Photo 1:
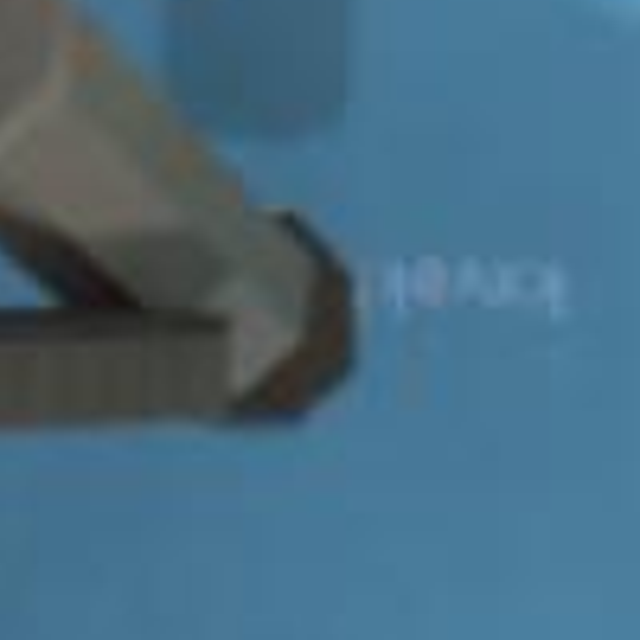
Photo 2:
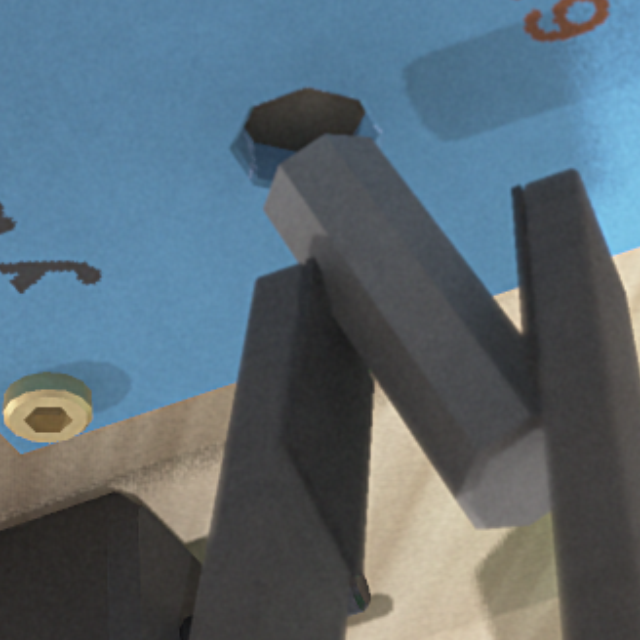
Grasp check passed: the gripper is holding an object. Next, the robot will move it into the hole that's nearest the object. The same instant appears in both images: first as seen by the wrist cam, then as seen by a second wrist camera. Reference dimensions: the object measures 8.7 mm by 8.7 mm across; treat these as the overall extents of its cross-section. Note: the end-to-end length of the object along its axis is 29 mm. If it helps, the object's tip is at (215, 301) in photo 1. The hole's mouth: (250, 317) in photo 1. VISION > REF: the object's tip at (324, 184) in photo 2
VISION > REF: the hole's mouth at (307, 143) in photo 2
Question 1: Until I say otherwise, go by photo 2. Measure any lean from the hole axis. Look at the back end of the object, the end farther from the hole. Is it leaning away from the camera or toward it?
Toward it
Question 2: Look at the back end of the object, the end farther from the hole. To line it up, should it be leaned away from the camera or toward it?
Away
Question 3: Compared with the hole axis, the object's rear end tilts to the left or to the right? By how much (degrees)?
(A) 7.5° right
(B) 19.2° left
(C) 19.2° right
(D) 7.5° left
C
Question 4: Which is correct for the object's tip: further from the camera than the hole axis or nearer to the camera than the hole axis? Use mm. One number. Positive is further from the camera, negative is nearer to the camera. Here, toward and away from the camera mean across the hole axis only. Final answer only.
-0.3
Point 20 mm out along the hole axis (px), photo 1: (77, 331)
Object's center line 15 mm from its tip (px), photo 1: (92, 180)
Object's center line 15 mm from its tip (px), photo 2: (422, 322)
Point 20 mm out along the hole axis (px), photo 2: (336, 372)
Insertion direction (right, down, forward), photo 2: [-0.14, -0.76, 0.64]
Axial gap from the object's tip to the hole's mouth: 4.3 mm
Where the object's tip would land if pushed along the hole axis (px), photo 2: (318, 139)
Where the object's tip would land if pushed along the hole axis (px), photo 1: (249, 299)
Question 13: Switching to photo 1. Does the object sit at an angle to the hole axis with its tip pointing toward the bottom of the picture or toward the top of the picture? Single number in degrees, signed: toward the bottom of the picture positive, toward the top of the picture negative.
+20.0
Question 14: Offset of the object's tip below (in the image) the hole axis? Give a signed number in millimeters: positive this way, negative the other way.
-0.8
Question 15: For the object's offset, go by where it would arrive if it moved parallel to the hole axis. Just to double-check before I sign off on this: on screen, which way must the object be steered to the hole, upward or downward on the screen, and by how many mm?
Downward, 0.8 mm
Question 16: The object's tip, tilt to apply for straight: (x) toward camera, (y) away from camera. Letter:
x
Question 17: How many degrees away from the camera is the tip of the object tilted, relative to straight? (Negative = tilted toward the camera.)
2.0°
